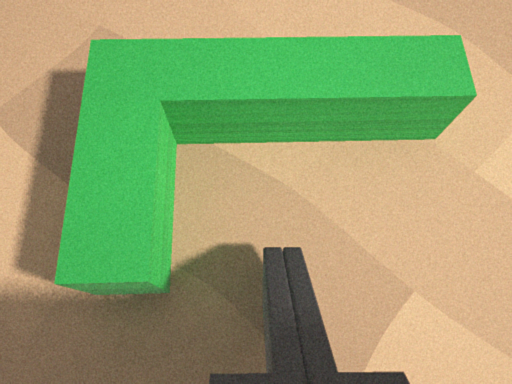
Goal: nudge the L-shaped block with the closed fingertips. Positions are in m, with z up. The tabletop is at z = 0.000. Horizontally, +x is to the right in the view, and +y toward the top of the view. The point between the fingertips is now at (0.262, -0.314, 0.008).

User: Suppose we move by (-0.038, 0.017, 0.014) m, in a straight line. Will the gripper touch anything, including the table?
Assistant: Yes
